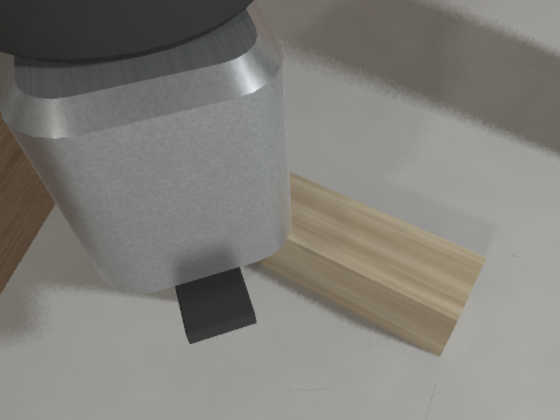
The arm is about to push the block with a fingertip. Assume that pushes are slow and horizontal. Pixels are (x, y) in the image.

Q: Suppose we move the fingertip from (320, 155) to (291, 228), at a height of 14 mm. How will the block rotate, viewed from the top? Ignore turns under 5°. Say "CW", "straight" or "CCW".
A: CCW
